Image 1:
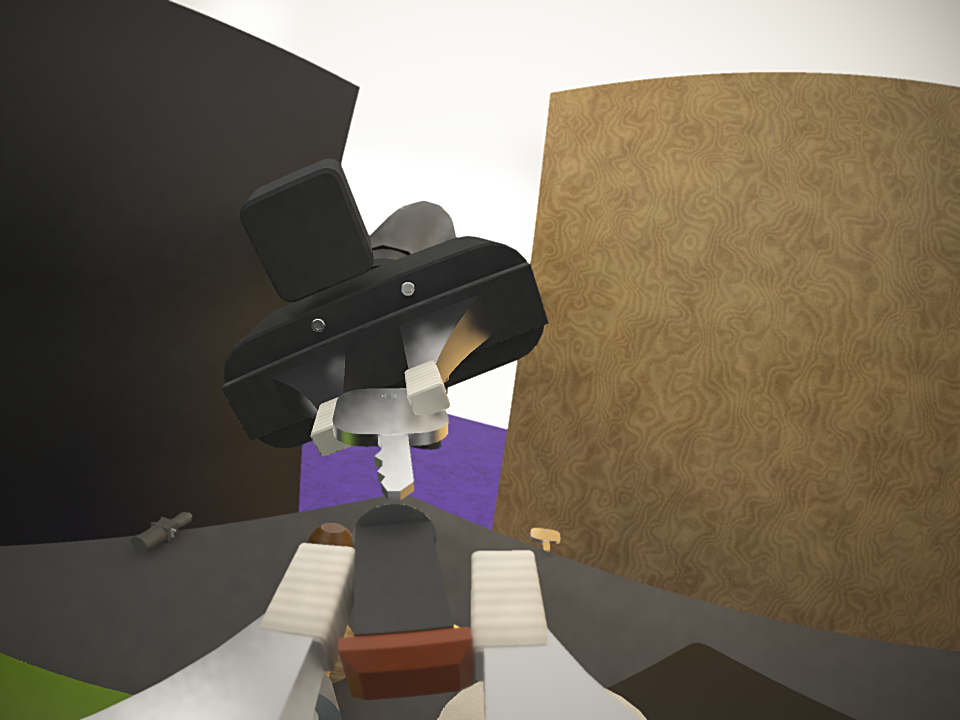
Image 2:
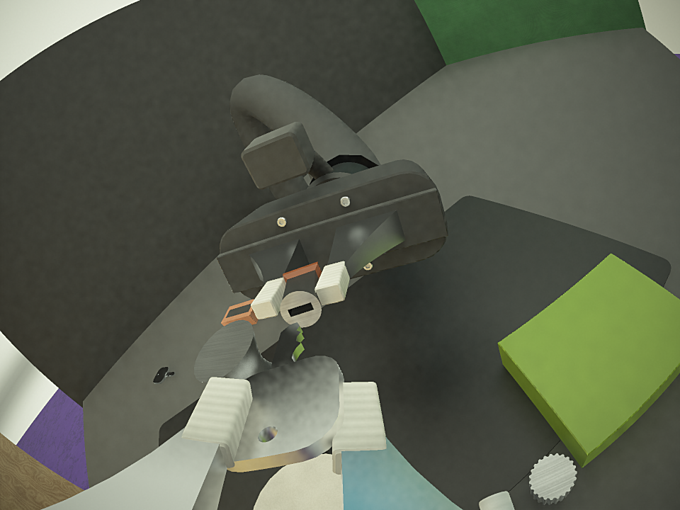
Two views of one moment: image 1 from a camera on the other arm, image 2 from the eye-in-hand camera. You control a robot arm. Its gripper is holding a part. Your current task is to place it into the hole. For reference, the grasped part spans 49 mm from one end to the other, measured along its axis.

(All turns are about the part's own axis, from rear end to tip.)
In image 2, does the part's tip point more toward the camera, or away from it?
away
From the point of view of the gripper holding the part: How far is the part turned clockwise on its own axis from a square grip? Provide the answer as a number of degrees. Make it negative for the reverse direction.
-22.0
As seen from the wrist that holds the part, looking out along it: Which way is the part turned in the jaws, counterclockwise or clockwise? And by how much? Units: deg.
22.0° counterclockwise
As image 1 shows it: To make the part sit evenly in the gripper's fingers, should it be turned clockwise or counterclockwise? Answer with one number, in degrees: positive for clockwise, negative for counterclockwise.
-22.0
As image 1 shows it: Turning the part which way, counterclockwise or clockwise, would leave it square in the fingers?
counterclockwise
